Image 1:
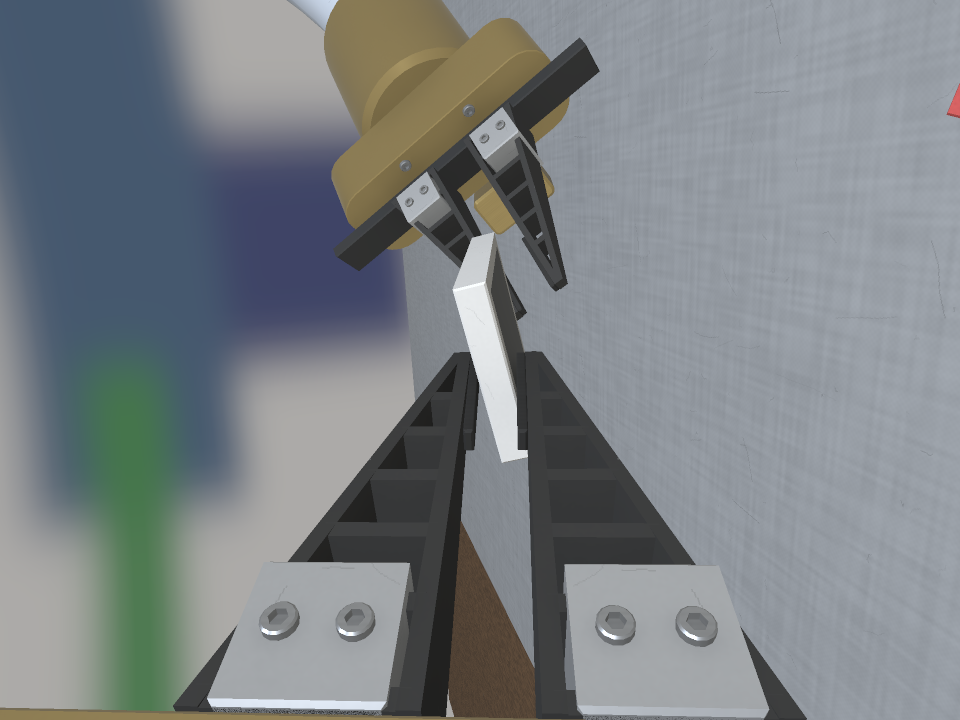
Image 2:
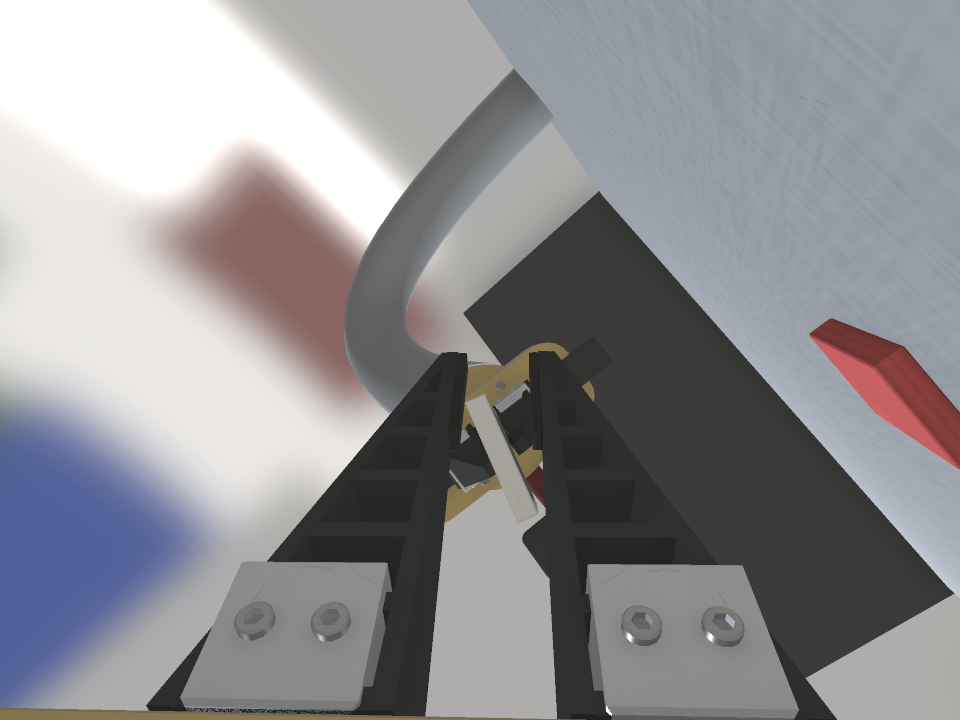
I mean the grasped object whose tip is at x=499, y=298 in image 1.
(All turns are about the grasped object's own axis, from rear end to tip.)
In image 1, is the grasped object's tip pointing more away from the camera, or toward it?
Away
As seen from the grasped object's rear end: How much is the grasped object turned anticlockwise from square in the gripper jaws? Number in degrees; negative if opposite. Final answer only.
+13.2
